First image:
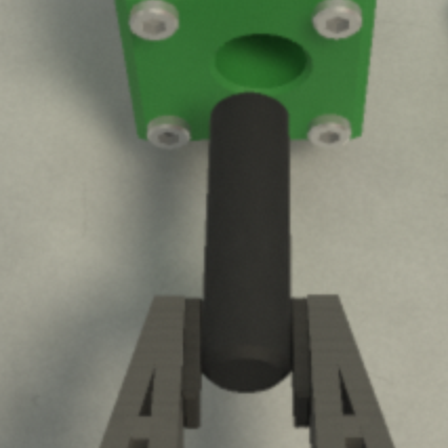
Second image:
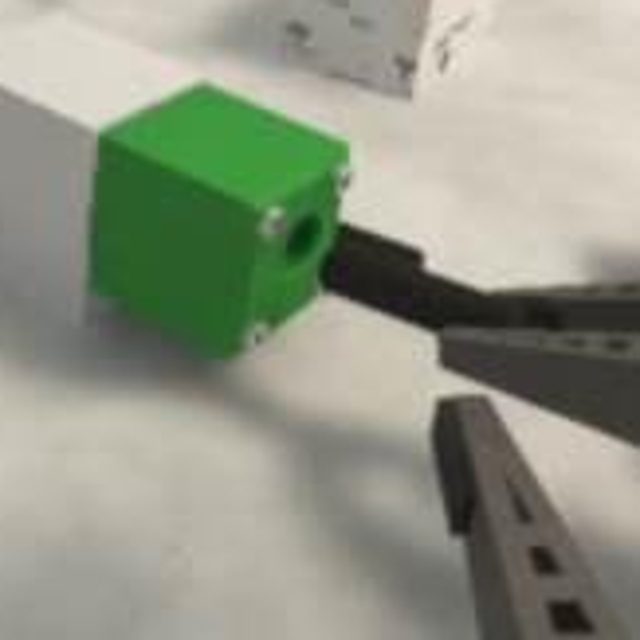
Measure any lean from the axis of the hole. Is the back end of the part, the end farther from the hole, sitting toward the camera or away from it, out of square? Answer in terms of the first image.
Toward the camera

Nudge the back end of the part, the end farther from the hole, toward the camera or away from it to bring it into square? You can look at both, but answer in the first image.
Away from it

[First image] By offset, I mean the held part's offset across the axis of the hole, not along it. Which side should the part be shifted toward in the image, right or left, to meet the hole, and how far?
Right, 2 mm

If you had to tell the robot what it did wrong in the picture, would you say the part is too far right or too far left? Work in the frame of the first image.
I'd say it's too far left.

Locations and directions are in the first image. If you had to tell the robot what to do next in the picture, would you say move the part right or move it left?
I'd say move it right.
